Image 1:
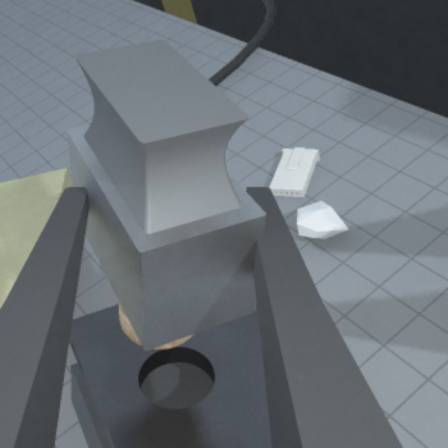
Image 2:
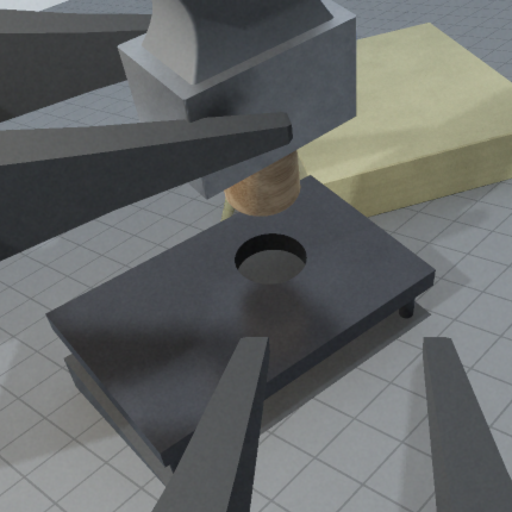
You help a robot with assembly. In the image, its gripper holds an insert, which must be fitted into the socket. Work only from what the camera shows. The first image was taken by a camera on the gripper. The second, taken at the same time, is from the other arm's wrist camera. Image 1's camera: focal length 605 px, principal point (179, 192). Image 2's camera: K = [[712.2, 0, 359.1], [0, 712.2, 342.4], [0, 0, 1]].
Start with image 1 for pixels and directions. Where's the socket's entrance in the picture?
(176, 376)
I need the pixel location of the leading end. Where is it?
(160, 318)
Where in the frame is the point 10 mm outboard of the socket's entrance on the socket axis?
(175, 353)
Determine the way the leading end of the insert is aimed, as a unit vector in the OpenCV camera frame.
[0.00, 0.80, 0.59]
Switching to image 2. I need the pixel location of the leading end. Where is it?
(263, 191)
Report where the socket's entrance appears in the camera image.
(270, 258)
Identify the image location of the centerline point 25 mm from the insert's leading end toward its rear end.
(252, 120)
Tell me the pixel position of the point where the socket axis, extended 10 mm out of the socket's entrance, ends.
(268, 234)
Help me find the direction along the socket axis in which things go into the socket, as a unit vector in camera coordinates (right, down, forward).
[-0.03, 0.63, 0.78]
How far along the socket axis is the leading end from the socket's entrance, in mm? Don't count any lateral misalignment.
24.3 mm
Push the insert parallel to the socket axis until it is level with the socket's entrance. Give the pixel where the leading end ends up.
(268, 250)
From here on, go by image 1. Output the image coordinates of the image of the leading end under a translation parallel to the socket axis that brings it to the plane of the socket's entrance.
(164, 376)
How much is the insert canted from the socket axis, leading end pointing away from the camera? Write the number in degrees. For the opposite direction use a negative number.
3
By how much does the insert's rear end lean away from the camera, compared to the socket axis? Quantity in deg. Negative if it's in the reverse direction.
-3
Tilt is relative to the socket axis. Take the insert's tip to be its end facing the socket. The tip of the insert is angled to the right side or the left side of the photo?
It is angled to the left side.
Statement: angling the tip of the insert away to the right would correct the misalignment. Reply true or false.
true
